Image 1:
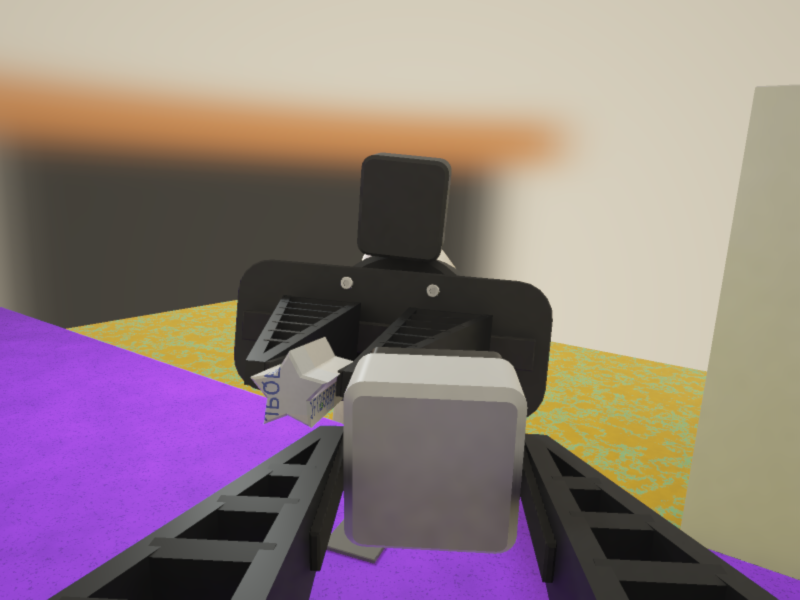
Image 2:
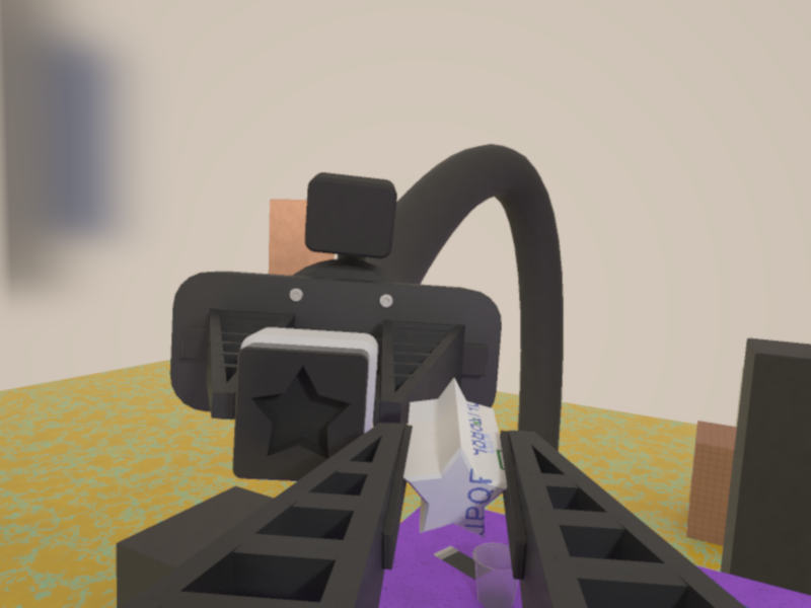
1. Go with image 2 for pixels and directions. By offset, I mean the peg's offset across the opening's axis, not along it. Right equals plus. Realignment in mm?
-30.3 mm
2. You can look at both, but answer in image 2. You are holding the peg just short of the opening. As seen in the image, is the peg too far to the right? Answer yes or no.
Yes
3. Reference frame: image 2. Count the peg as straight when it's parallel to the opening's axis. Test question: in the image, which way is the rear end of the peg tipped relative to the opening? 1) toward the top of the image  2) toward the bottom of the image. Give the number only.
2
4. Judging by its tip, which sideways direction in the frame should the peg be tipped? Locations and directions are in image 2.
Left
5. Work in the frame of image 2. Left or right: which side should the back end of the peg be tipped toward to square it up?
Right
